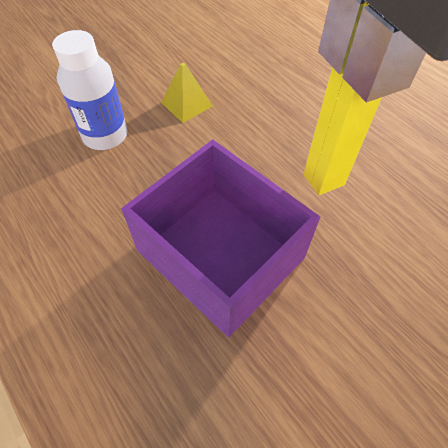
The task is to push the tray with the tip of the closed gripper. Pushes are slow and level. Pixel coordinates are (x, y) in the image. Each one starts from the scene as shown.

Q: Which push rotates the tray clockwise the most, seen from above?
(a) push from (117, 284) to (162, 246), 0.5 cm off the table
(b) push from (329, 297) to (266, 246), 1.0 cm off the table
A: (a)

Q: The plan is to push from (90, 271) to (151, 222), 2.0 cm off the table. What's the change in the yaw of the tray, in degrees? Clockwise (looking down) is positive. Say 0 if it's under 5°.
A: 18

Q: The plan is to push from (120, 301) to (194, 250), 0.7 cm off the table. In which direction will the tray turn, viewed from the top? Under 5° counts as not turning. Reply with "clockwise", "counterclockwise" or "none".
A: clockwise

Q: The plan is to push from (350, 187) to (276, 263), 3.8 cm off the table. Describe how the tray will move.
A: It slides, and turns clockwise by about 30° (seen from above).

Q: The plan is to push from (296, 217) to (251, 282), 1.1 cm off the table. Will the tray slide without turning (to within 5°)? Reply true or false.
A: false

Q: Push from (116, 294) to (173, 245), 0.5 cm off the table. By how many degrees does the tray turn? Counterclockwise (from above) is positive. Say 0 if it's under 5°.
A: -21
